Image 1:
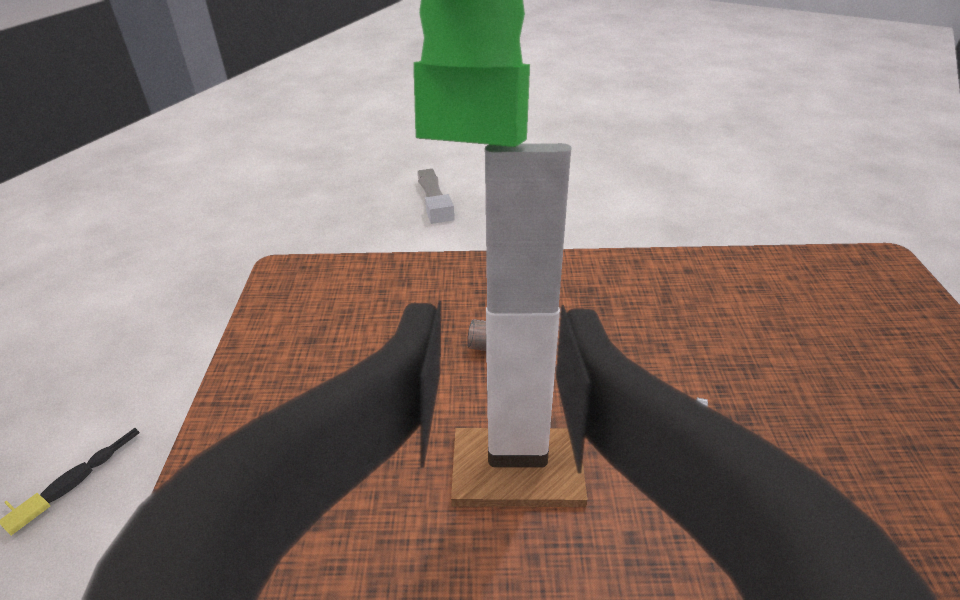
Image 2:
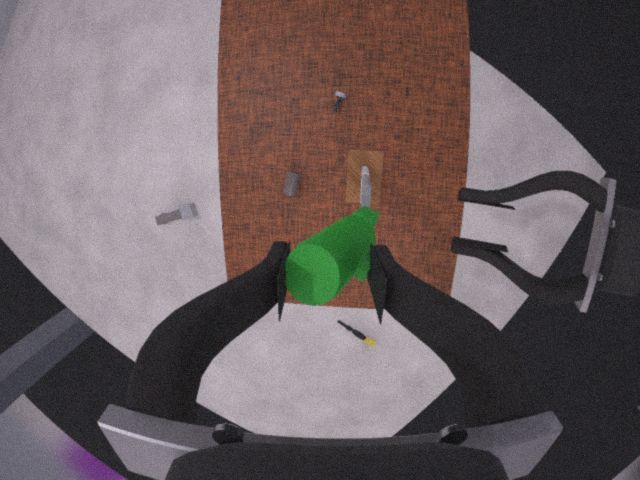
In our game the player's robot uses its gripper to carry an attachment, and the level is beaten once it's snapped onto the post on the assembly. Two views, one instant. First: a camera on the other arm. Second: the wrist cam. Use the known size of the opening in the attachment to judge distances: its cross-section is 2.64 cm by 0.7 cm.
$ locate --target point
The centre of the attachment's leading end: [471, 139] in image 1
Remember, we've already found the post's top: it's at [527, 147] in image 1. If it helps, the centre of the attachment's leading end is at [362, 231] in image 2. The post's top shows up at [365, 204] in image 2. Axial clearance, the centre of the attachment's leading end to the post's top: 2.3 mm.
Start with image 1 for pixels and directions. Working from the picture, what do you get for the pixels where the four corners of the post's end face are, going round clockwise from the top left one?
[485, 143], [569, 143], [571, 151], [485, 152]
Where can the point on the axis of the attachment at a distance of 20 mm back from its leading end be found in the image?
[471, 64]
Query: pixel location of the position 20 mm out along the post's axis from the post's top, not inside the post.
[530, 78]
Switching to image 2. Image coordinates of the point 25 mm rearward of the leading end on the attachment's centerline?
[350, 242]
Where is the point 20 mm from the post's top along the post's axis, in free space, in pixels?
[366, 211]
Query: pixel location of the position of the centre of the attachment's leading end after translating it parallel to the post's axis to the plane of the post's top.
[362, 230]
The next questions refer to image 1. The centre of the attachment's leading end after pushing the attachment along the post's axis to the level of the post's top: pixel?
[471, 146]
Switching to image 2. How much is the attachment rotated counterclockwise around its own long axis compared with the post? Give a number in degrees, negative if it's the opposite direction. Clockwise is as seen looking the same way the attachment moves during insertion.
-19
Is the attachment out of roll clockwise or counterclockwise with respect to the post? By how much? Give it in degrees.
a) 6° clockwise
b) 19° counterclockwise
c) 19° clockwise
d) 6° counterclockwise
c
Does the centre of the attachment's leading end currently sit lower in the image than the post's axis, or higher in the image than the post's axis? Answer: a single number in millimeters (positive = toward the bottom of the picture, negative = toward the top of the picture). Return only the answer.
16
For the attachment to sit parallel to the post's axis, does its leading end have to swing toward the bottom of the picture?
no
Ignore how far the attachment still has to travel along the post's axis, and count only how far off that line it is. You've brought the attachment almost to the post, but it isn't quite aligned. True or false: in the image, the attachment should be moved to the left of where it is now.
False
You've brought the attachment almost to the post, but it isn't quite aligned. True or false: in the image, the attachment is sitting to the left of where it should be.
True
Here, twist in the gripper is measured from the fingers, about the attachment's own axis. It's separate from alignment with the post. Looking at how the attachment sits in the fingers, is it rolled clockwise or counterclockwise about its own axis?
clockwise
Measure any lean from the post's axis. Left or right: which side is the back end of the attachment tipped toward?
Left
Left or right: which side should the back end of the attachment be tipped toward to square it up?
Right
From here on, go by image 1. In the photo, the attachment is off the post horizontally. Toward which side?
The left side
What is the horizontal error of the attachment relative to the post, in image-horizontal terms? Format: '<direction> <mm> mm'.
left 16 mm
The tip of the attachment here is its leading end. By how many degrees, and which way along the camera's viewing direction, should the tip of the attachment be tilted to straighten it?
15° away from the camera
